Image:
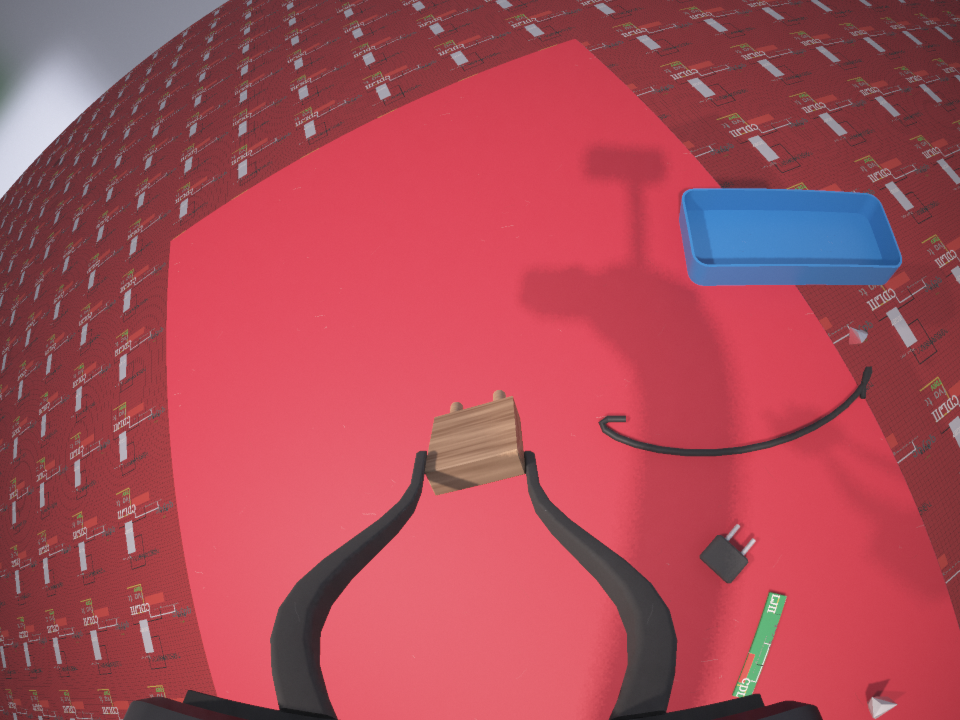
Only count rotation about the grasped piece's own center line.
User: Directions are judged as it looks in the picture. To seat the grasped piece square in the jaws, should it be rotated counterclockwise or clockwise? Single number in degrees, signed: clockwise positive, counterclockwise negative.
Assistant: 18
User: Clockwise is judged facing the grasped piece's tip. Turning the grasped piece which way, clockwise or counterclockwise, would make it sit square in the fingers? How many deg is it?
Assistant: 18 deg counterclockwise
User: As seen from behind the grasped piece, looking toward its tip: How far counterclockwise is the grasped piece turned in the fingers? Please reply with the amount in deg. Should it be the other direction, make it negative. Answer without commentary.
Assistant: 18
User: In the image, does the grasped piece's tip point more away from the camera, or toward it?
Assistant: away
